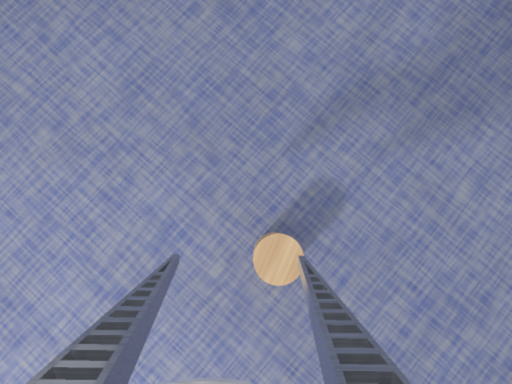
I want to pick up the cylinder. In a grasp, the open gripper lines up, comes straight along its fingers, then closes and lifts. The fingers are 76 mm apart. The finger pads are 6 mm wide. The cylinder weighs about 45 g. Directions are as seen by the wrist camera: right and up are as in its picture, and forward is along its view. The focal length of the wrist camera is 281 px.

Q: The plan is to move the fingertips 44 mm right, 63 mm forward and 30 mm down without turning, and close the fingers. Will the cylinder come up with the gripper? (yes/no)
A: no
